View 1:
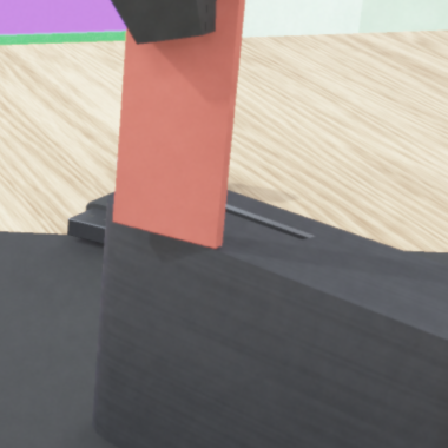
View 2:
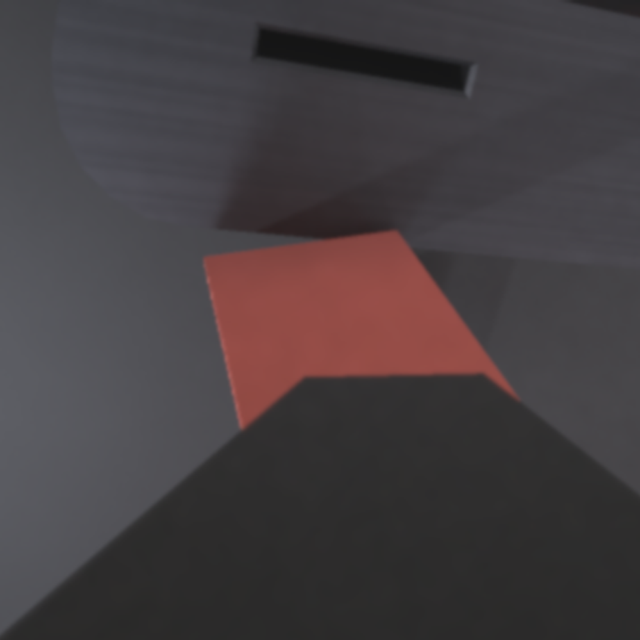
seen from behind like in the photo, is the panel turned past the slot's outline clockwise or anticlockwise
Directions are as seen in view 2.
anticlockwise

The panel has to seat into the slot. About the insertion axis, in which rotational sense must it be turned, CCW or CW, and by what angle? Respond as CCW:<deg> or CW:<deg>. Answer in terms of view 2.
CW:13.7

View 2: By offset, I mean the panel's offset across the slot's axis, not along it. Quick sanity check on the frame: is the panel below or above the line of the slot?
Below

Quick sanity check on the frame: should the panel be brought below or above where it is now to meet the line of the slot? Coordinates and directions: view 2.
Above

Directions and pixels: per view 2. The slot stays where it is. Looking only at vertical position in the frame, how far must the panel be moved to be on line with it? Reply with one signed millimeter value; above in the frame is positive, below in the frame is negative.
+18.5 mm

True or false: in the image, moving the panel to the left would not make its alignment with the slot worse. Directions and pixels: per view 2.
False

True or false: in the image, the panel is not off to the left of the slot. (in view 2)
False

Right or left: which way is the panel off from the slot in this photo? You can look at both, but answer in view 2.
It's off to the left.
